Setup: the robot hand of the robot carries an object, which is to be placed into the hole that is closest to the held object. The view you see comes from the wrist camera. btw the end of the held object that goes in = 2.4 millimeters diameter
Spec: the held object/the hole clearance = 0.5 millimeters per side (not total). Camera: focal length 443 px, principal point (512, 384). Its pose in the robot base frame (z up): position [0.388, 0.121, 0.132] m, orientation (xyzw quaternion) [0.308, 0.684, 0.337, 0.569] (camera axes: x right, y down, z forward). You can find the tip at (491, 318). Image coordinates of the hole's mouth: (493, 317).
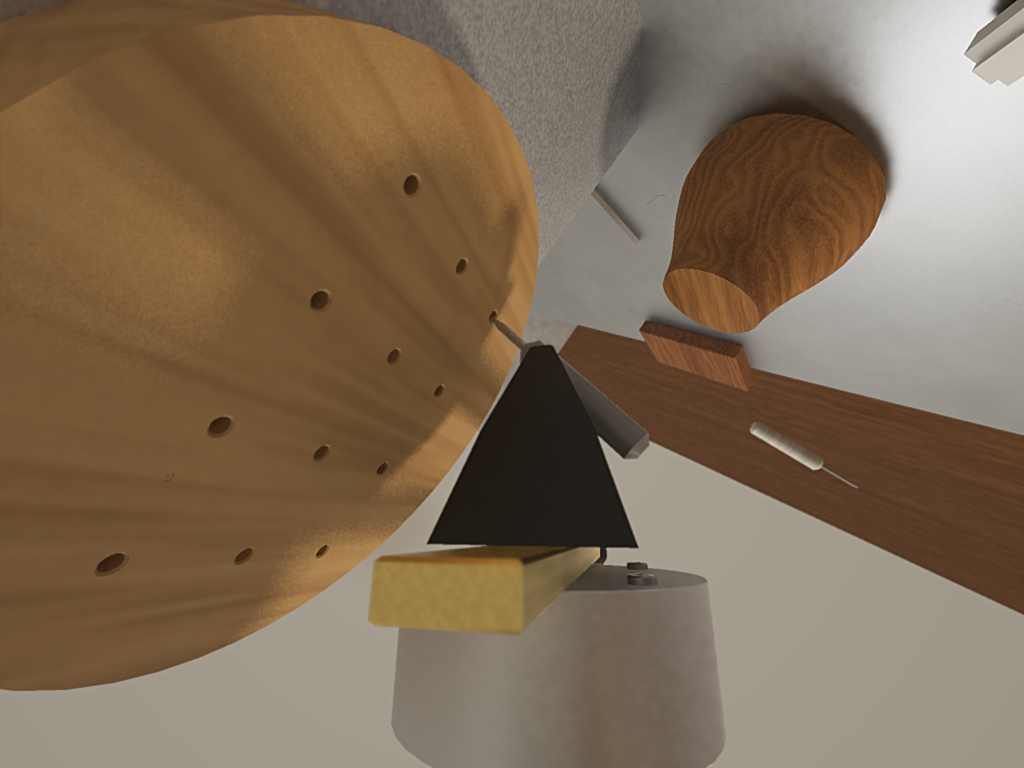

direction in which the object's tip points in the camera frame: [-0.67, -0.64, 0.38]
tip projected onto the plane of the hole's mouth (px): (491, 318)
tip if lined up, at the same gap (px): (493, 317)
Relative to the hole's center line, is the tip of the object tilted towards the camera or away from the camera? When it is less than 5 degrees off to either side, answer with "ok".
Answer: ok
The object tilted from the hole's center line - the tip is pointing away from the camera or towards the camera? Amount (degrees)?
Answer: away, 2 degrees
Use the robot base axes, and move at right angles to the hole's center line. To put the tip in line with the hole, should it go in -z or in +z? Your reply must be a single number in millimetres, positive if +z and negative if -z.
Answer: -0.7
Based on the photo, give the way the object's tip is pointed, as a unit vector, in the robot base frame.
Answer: [0.46, -0.87, -0.18]
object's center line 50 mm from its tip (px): (638, 448)
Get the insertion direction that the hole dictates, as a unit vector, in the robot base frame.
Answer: [0.47, -0.88, 0.00]
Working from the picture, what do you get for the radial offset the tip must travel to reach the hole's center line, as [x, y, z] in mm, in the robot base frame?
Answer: [0.4, 0.2, -0.7]
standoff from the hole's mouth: 0.2 mm
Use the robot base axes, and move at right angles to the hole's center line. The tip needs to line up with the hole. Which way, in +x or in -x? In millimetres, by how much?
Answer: +x, 0.4 mm
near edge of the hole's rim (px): (490, 315)
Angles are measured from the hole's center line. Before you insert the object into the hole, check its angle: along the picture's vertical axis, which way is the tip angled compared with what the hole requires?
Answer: Up
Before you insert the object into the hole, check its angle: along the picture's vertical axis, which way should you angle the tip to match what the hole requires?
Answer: Down
